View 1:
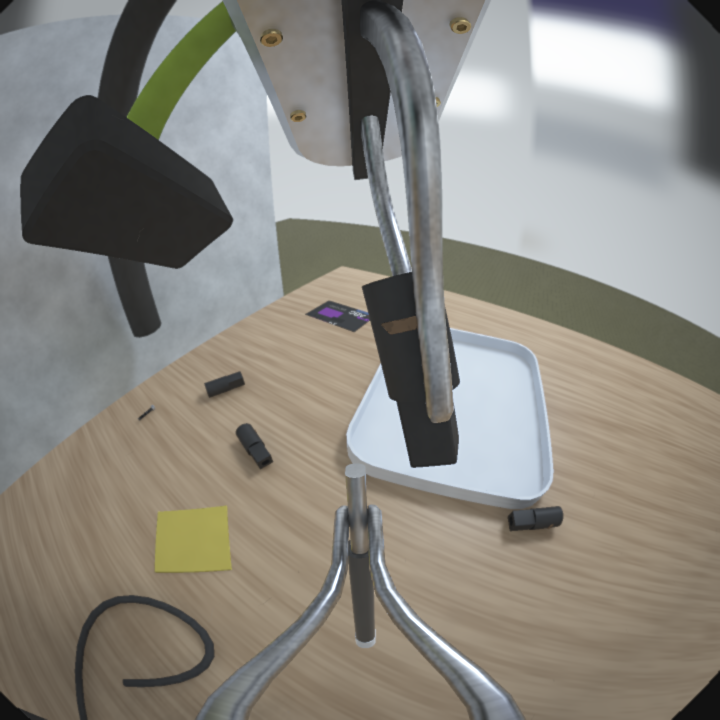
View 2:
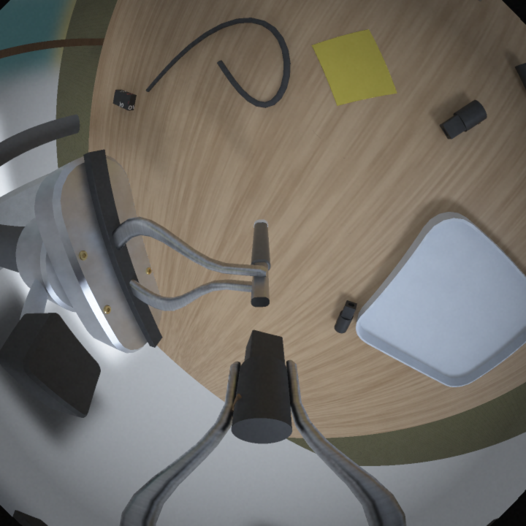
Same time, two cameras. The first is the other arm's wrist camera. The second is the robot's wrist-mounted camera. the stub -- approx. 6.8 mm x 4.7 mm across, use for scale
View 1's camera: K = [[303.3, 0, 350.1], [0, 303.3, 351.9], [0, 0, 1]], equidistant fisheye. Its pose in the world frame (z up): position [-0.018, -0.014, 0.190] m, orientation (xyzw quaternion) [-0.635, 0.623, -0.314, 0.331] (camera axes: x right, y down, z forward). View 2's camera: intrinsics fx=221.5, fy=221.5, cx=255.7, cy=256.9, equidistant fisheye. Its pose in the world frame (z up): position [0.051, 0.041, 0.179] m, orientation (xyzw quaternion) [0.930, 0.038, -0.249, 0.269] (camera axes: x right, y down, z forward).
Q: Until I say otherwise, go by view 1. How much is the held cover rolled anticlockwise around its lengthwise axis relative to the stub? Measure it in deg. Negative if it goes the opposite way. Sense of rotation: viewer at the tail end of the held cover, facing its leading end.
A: -20
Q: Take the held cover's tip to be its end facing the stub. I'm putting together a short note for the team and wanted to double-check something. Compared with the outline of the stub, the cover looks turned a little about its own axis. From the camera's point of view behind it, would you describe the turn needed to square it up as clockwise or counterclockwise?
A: Counterclockwise
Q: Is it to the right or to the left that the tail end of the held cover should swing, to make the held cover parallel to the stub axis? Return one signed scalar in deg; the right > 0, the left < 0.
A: +11
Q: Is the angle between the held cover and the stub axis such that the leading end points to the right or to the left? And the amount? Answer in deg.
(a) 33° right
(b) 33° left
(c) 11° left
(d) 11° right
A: d
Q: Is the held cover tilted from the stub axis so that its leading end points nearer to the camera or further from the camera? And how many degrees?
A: 2° further
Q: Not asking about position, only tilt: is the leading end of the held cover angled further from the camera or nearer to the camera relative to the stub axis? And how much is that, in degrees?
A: 2° further
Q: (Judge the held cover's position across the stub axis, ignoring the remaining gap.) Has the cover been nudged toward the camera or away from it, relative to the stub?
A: Away from it
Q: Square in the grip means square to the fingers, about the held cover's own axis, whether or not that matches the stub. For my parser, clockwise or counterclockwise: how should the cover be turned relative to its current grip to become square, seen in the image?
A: counterclockwise
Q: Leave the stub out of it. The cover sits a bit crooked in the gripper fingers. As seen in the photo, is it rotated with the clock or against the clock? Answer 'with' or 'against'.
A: with
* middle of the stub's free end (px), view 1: (355, 470)
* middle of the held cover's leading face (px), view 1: (436, 452)
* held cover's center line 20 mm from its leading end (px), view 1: (421, 372)
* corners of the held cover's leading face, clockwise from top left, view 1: (419, 442), (459, 437), (457, 464), (410, 468)
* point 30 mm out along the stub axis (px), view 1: (347, 342)
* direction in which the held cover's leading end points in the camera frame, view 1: [0.25, 0.96, 0.13]
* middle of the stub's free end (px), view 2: (260, 302)
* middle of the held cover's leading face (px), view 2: (264, 342)
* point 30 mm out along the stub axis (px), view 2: (259, 374)
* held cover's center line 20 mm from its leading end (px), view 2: (263, 379)
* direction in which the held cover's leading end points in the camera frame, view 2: [0.04, -0.29, 0.96]
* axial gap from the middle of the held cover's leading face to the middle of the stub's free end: 0.30 cm
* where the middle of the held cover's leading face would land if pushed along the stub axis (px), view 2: (264, 337)
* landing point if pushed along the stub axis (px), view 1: (435, 463)
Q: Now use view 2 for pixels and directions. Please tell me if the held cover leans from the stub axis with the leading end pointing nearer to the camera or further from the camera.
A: further
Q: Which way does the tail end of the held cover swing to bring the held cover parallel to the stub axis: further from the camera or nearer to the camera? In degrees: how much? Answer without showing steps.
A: 11° further
